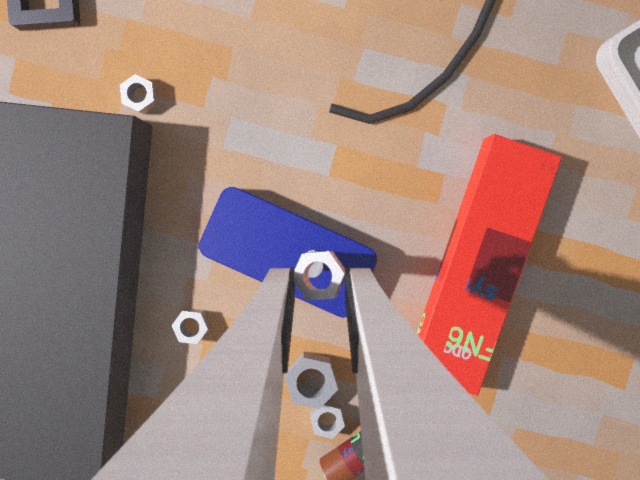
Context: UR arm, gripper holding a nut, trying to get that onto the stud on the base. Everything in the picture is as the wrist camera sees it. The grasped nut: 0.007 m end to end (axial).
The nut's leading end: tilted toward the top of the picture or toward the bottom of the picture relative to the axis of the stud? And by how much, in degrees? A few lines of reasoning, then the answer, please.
Leading end at (322, 275)
10 mm back along its center line: (315, 276)
If it were straight, that would be at (322, 278)
The difference has a component of 2.1 px toward the top of the picture
At about 3.73 px/mm, that's 2.1 / 3.73 = 0.6 mm
Its rear end leans asin(0.6 / 10) = 3° that way, so its leading end points toward the bottom of the picture
So: 3° down

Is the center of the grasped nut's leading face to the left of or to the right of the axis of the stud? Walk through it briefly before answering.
Leading end at (322, 275), stud at (311, 266)
Gap along the axis ≈ 29.3 mm
Pushed straight on, it lands at (321, 266)
Its miss has a component of 10.1 px to the right
Scale that way ≈ 2.93 px/mm
Offset = 10.1 / 2.93 = 3.4 mm
So: right

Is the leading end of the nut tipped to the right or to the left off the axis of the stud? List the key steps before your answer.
Leading end at (322, 275)
10 mm back along its center line: (315, 276)
If it were straight, that would be at (322, 278)
The difference has a component of 7.4 px to the left
At about 3.75 px/mm, that's 7.4 / 3.75 = 2.0 mm
Its rear end leans asin(2.0 / 10) = 12° that way, so its leading end points to the right
So: right

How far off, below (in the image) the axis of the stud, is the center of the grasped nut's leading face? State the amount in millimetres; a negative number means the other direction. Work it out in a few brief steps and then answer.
Leading end at (322, 275), stud at (311, 266)
Gap along the axis ≈ 29.3 mm
Pushed straight on, it lands at (321, 266)
Its miss has a component of 0.6 px toward the top of the picture
Scale that way ≈ 2.92 px/mm
Offset = 0.6 / 2.92 = 0.2 mm
So: -0.2
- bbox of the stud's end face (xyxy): [300, 255, 323, 277]
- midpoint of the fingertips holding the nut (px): (320, 283)
